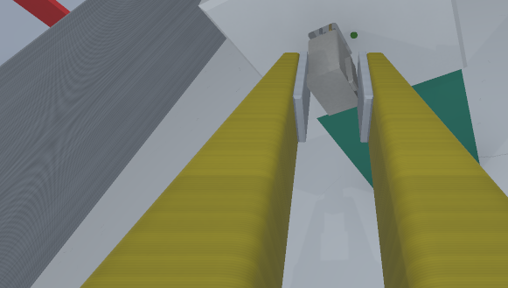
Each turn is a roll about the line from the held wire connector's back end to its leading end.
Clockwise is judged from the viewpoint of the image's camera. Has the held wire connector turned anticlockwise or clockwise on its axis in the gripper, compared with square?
anticlockwise
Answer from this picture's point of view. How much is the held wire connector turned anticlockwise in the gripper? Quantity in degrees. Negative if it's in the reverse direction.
25
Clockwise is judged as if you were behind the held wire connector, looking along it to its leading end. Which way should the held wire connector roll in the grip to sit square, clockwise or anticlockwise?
clockwise
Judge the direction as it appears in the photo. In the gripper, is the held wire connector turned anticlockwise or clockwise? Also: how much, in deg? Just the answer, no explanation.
anticlockwise, 25°
